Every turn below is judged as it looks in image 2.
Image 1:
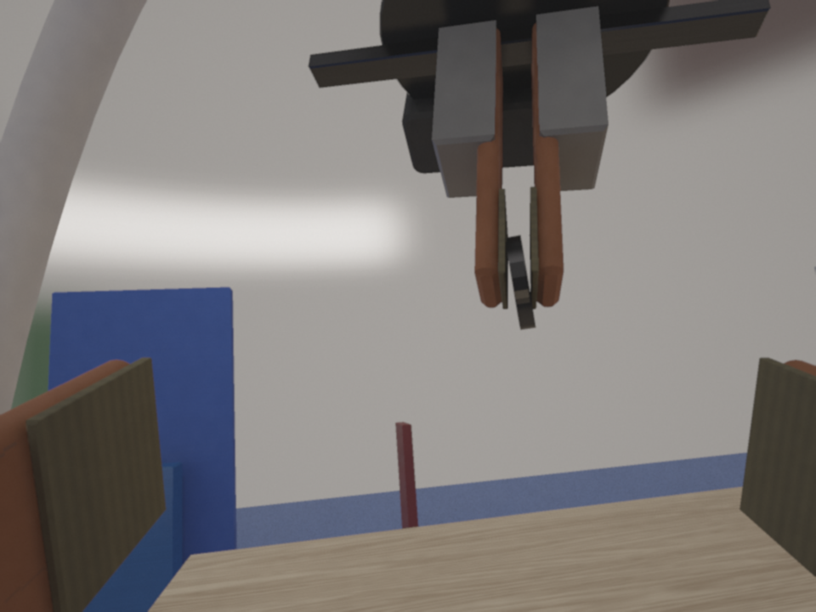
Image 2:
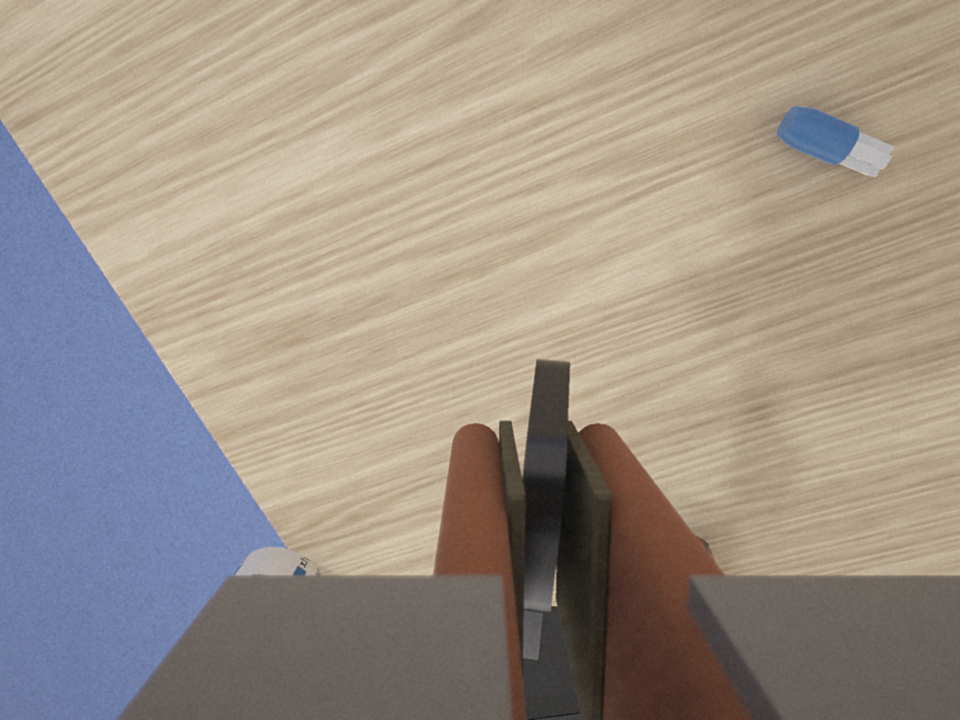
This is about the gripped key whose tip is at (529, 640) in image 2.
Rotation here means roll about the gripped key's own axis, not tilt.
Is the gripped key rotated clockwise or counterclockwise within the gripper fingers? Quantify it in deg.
clockwise, 8 degrees

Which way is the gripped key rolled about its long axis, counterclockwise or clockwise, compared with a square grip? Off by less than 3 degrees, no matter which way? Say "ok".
clockwise
